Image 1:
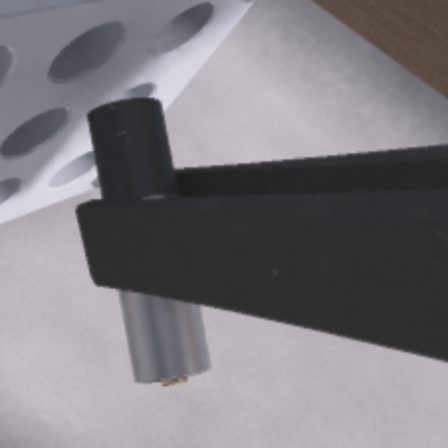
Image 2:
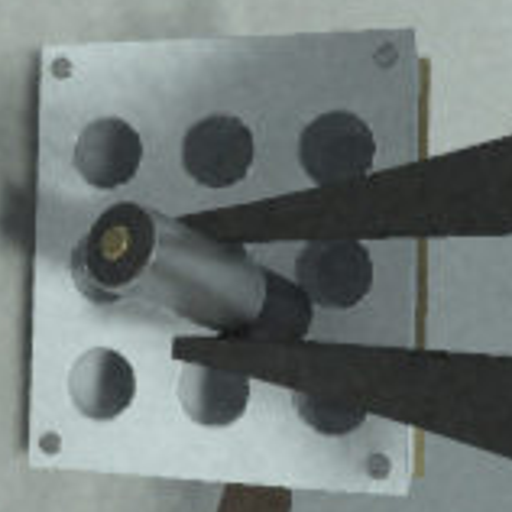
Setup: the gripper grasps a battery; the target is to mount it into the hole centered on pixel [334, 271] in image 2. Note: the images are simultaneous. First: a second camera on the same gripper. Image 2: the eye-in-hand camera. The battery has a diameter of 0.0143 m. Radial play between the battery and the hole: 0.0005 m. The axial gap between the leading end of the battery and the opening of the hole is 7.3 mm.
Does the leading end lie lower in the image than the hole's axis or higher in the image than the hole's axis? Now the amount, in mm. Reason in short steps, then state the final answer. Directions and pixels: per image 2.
Leading end at (280, 316), hole at (334, 271)
Gap along the axis ≈ 7.3 mm
Pushed straight in, it lands at (287, 315)
Its miss has a component of 43.7 px toward the bottom of the picture
Scale that way ≈ 4.98 px/mm
Offset = 43.7 / 4.98 = 8.8 mm
So: 8.8 mm lower
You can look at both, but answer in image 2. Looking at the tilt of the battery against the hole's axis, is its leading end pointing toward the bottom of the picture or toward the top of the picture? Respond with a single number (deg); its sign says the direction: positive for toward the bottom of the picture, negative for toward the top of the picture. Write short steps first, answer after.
Leading end at (280, 316)
50 mm back along its center line: (118, 243)
If it were straight, that would be at (217, 325)
The difference has a component of 81.8 px toward the top of the picture
At about 6.88 px/mm, that's 81.8 / 6.88 = 11.9 mm
Its tail end leans asin(11.9 / 50) = 14° that way, so its leading end points toward the bottom of the picture
So: 14
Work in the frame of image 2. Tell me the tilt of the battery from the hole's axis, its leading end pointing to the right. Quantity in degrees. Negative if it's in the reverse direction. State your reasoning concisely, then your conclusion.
Leading end at (280, 316)
50 mm back along its center line: (118, 243)
If it were straight, that would be at (217, 325)
The difference has a component of 107.7 px to the left
At about 6.57 px/mm, that's 107.7 / 6.57 = 16.4 mm
Its tail end leans asin(16.4 / 50) = 19° that way, so its leading end points to the right
So: 19
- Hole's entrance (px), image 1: (88, 53)
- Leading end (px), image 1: (123, 107)
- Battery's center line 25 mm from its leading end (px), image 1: (148, 239)
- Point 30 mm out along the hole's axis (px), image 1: (183, 192)
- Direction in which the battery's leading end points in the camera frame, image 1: [-0.18, -0.97, 0.13]
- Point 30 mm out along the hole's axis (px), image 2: (312, 267)
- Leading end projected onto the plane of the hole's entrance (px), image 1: (102, 76)
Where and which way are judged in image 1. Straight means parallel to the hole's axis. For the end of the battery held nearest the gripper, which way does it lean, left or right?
left
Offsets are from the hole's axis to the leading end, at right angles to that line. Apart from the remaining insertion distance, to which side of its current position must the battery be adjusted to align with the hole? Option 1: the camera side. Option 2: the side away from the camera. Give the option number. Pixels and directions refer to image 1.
1
